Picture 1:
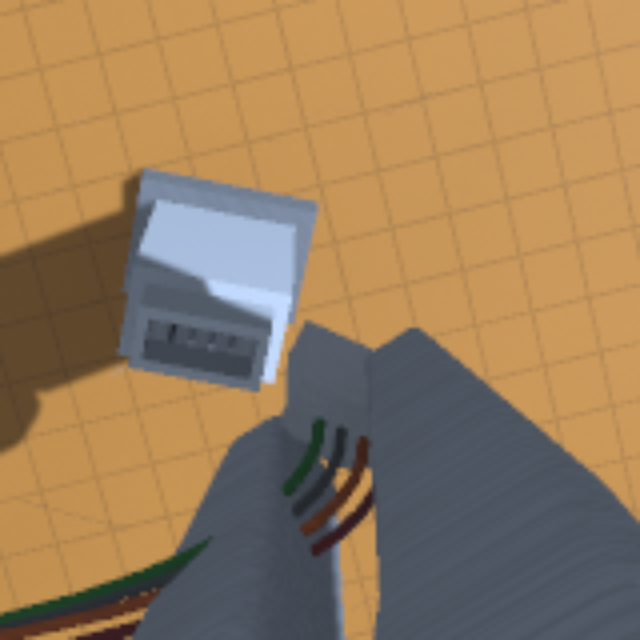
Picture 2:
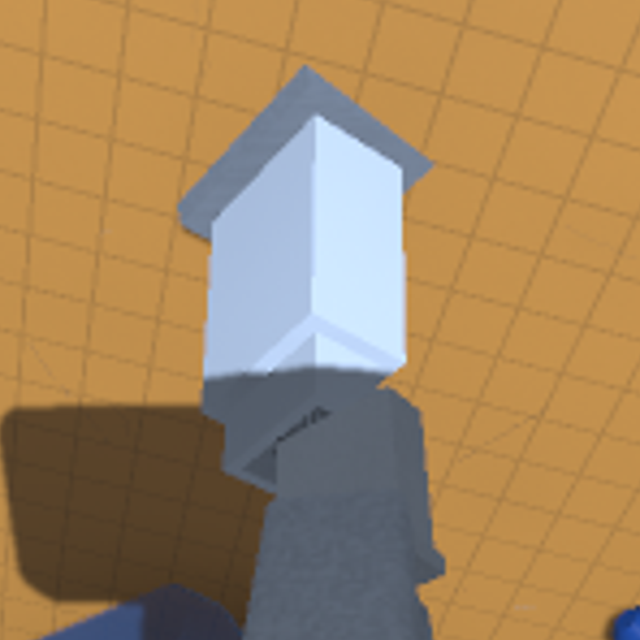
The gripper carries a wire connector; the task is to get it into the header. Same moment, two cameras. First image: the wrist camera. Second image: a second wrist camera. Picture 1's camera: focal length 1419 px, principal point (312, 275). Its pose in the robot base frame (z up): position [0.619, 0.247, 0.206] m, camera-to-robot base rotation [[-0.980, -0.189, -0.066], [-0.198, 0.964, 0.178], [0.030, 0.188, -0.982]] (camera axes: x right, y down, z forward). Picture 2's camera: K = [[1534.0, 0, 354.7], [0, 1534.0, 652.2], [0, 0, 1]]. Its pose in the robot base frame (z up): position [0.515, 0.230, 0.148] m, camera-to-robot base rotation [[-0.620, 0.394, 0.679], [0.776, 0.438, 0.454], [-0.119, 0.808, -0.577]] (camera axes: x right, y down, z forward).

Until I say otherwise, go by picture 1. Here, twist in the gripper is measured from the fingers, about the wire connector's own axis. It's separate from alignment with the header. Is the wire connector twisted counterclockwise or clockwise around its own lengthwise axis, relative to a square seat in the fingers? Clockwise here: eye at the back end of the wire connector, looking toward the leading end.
Counterclockwise
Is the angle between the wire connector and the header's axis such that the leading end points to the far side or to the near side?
Near side
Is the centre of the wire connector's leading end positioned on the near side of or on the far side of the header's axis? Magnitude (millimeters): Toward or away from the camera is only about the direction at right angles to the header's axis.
4.5 mm to the near side
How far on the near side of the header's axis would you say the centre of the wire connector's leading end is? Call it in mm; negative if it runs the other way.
4.5
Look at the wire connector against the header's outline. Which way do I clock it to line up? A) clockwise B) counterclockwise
B
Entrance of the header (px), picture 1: (199, 349)
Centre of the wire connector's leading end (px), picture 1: (348, 359)
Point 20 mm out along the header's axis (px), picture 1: (185, 419)
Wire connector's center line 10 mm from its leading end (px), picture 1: (350, 400)
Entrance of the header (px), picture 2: (299, 448)
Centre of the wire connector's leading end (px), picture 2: (347, 425)
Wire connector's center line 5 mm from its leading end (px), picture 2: (350, 469)
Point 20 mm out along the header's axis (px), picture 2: (295, 611)
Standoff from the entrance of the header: 10.7 mm
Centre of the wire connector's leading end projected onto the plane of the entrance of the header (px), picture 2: (347, 336)
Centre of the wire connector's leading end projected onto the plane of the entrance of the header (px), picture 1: (346, 324)
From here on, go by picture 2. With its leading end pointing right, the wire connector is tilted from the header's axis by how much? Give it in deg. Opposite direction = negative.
-3
